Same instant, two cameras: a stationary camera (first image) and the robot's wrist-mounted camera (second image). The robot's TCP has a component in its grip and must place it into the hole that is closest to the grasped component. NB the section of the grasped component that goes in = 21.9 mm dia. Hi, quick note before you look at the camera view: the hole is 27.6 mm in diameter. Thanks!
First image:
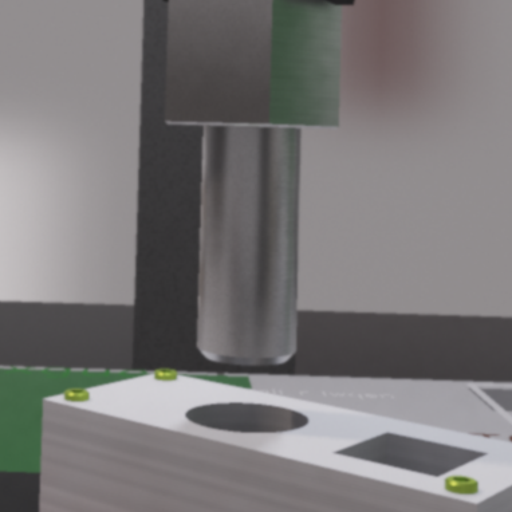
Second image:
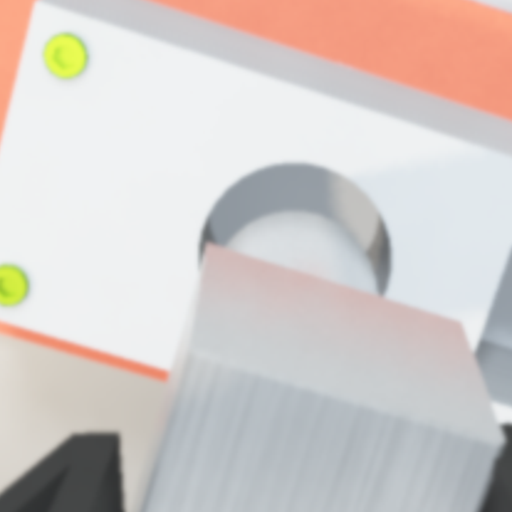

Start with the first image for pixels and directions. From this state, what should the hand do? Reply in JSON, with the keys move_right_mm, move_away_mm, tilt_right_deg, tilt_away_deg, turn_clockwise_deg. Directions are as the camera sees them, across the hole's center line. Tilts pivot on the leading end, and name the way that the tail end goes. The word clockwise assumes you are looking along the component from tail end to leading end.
{"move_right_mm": 0.5, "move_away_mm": 0.8, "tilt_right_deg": 0, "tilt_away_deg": 0, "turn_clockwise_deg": 0}
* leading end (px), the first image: (246, 357)
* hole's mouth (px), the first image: (246, 416)
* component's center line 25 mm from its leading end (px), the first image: (249, 244)
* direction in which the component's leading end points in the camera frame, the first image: [-0.03, 1.00, -0.05]
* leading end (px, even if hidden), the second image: (294, 289)
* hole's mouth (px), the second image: (295, 260)
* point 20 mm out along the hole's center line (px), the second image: (296, 294)
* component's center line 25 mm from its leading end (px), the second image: (295, 338)
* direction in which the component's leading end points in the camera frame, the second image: [-0.06, -0.38, 0.92]
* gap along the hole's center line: 13.3 mm
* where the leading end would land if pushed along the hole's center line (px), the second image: (293, 266)
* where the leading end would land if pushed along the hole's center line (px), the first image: (244, 417)
